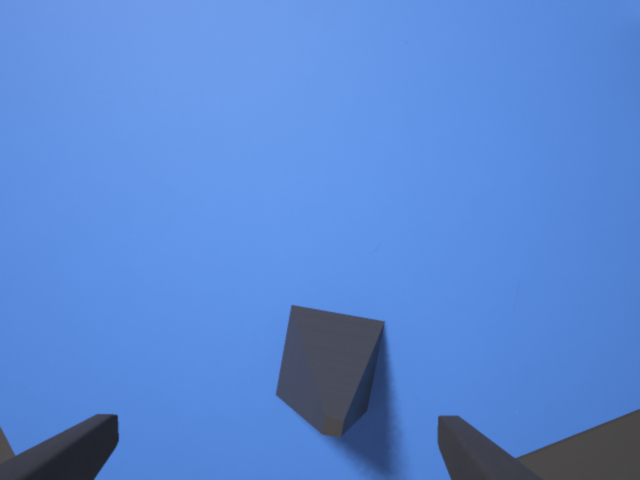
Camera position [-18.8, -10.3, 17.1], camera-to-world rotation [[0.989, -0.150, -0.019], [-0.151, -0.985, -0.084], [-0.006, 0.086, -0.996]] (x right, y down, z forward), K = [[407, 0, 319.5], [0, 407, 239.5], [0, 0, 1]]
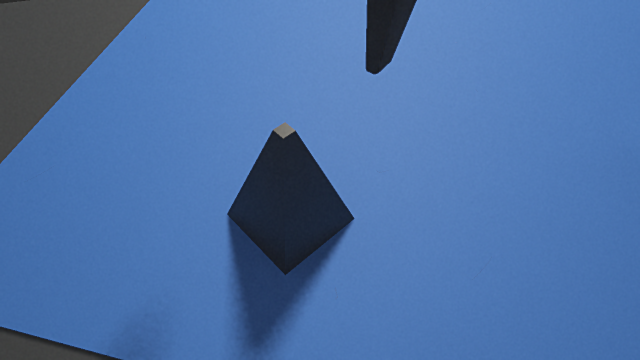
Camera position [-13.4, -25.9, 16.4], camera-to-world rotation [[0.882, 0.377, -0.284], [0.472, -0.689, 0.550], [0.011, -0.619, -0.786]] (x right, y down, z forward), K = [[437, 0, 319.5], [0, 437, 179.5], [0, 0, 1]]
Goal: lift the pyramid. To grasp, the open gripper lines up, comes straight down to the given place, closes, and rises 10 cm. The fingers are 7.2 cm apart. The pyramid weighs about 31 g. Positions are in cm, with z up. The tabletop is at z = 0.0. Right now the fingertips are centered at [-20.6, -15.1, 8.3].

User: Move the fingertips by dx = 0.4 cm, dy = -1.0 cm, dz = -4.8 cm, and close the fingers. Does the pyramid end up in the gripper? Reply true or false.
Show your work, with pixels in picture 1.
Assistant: Open fingertips: [205, 376] and [413, 376]
Their height above the table: 3.5 cm
Way in: clear.
The fingers overlap it by 2.0 cm from their tips.
Width at the pads: 1.8 cm
Once gripped, the pads press on it about 20° from head-on.
Weight: about 31 g
Center of mass: [330, 373], 0.6 cm horizontally from the middle of where it's gripped
The pads can hold that.
Answer: true

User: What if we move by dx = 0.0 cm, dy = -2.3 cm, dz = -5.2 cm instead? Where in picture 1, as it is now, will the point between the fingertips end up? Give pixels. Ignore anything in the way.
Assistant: [304, 411]

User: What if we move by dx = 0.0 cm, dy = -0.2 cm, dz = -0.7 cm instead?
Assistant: [282, 421]

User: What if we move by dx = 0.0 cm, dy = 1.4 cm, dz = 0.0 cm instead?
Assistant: [267, 367]
